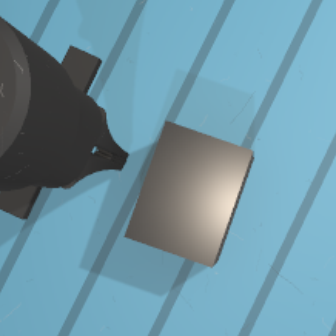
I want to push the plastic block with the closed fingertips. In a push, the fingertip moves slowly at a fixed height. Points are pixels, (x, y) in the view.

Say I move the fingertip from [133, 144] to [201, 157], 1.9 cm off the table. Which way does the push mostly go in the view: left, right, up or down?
right

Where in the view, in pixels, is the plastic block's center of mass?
[193, 195]

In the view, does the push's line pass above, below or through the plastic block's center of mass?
Above it

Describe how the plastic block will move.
It slides, and turns clockwise by about 30° (seen from above).
